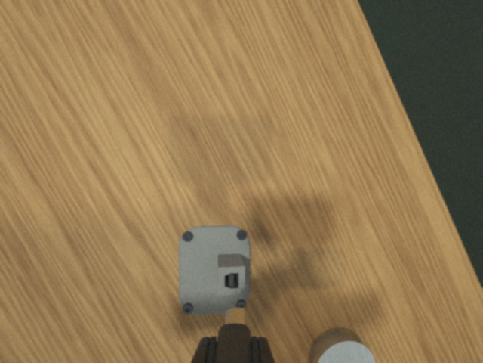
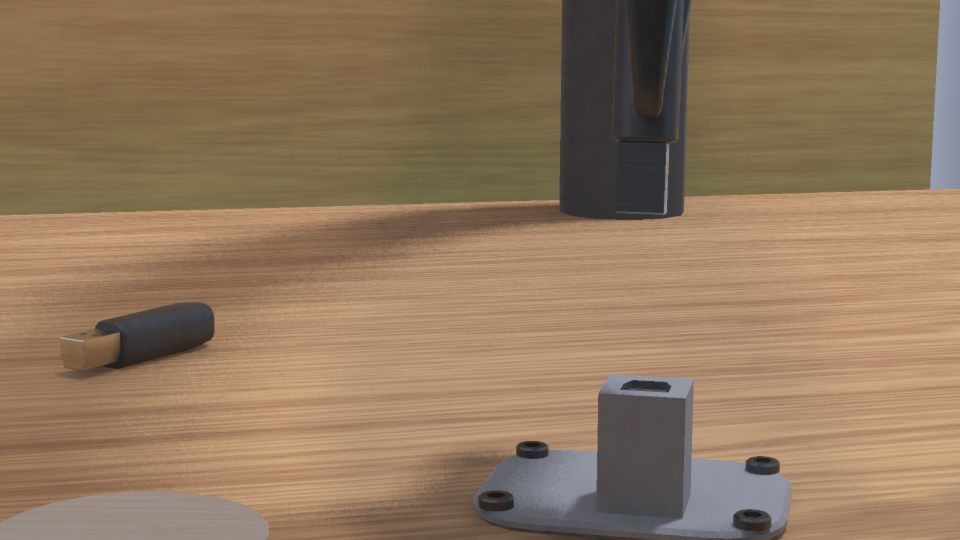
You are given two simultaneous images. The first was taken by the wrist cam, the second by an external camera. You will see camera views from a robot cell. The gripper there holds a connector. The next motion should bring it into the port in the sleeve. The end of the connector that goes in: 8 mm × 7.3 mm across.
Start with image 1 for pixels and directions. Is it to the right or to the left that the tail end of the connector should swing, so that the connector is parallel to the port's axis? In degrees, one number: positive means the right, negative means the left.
6
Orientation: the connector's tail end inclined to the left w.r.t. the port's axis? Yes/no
yes
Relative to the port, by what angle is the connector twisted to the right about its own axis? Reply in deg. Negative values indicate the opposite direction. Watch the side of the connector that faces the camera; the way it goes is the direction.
0
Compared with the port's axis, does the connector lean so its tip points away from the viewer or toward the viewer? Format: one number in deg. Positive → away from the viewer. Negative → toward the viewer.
1
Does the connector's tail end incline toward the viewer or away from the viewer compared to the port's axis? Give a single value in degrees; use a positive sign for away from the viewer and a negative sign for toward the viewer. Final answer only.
-1
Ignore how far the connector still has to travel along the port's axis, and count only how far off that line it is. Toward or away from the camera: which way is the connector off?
Away from the camera
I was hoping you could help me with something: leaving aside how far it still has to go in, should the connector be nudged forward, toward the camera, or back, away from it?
forward
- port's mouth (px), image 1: (231, 280)
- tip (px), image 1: (235, 317)
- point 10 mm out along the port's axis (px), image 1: (233, 290)
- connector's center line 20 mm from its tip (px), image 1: (233, 354)
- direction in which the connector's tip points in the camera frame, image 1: [0.00, -0.03, 1.00]
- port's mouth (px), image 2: (646, 386)
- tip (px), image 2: (642, 213)
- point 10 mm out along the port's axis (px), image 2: (648, 328)
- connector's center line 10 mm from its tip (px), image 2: (644, 153)
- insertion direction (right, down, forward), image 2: [0.00, 0.98, 0.18]
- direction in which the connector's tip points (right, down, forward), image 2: [-0.03, 1.00, 0.06]
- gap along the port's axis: 29 mm
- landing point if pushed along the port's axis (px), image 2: (638, 384)
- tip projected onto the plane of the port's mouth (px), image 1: (229, 283)
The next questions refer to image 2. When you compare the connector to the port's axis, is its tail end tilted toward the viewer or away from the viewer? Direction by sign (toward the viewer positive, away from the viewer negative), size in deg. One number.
-7
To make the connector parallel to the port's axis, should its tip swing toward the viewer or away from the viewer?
away
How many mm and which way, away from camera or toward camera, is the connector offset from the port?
1 mm away from the camera.
